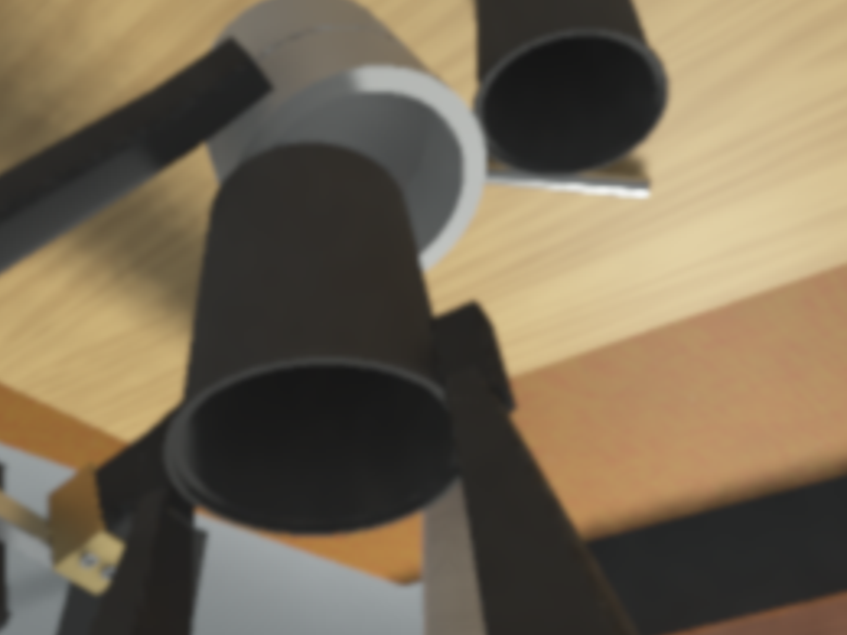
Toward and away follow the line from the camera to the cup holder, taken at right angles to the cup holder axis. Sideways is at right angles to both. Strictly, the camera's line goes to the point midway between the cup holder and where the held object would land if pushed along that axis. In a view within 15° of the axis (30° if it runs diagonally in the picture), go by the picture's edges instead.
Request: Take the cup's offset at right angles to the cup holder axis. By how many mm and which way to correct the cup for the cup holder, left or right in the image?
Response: 13.0 mm right
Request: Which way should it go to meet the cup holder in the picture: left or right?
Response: Right
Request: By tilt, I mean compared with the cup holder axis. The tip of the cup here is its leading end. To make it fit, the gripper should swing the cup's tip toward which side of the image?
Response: Left
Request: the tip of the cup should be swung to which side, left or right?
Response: left
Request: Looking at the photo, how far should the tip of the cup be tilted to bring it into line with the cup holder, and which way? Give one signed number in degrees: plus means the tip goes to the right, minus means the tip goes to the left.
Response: -14°
